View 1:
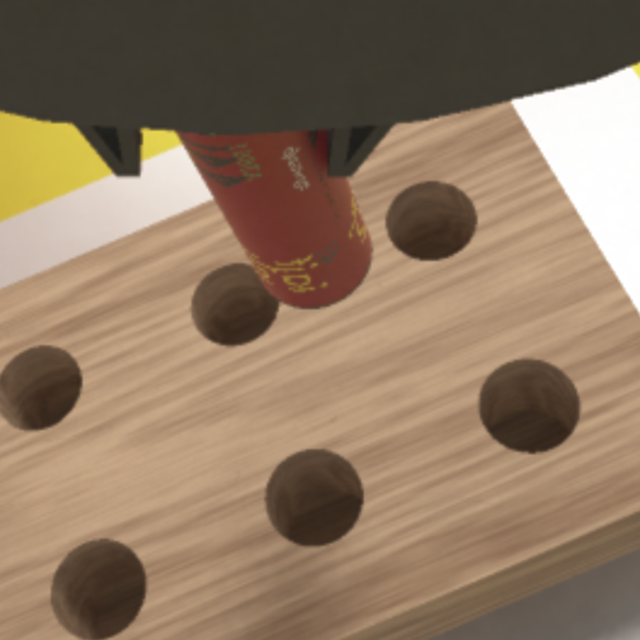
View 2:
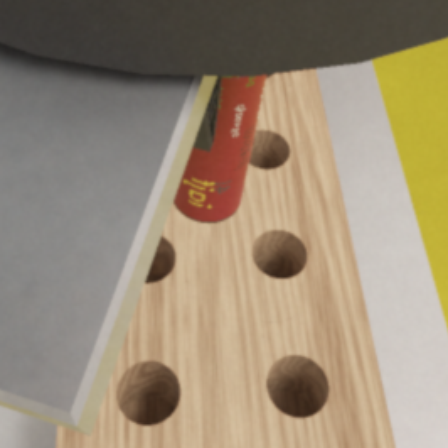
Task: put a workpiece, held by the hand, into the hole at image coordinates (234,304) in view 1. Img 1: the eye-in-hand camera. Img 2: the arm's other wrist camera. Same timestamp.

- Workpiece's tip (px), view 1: [315, 257]
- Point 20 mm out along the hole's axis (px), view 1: [208, 249]
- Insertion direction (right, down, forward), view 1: [0.20, 0.48, 0.85]
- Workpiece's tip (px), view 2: [206, 195]
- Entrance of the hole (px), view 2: [279, 253]
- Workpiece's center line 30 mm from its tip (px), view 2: [221, 89]
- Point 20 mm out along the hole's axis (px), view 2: [289, 212]
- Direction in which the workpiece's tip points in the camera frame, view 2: [-0.10, 0.69, 0.71]
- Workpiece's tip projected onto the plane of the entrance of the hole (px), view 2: [196, 301]
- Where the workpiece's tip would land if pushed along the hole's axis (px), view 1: [360, 392]
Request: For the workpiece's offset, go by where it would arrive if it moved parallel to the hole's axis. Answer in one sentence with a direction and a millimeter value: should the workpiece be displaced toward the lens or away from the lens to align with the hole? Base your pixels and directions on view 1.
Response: It should be displaced 22.5 mm away from the lens.
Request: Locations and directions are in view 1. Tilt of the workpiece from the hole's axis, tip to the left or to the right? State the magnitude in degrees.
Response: Right, 3 degrees
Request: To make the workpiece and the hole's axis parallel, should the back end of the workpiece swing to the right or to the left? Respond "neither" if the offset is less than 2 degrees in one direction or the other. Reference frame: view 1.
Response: Right
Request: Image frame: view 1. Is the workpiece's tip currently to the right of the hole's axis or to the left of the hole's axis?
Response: Right
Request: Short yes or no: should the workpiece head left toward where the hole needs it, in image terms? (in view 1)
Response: Yes
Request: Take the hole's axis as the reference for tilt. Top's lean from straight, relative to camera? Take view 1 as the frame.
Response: 2° away from the camera.
